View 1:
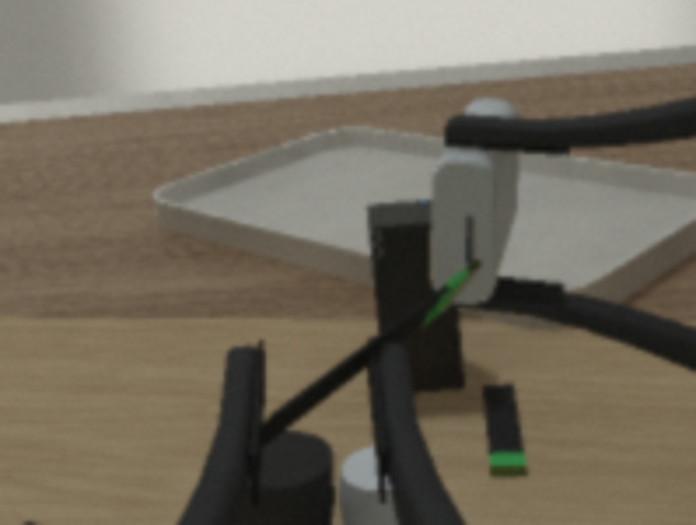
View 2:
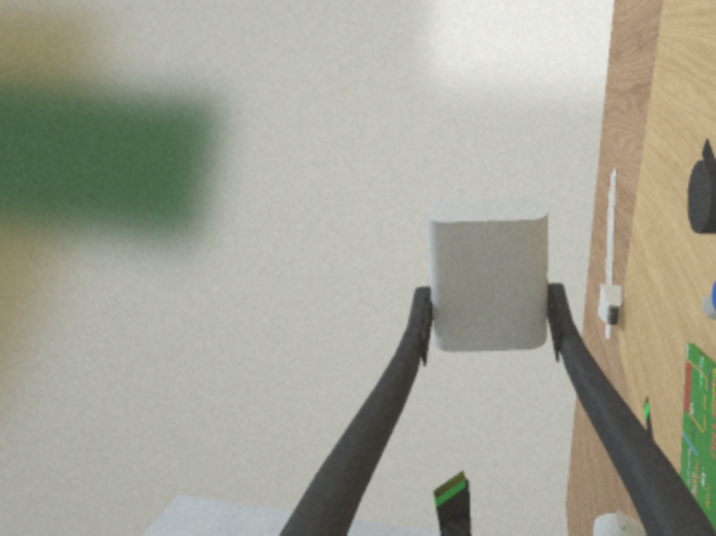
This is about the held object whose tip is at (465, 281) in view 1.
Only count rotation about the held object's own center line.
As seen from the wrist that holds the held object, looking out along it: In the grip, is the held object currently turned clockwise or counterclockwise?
Clockwise
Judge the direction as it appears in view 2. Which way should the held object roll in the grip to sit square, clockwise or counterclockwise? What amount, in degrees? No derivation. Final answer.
Clockwise, 32°
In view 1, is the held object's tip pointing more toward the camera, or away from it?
Away
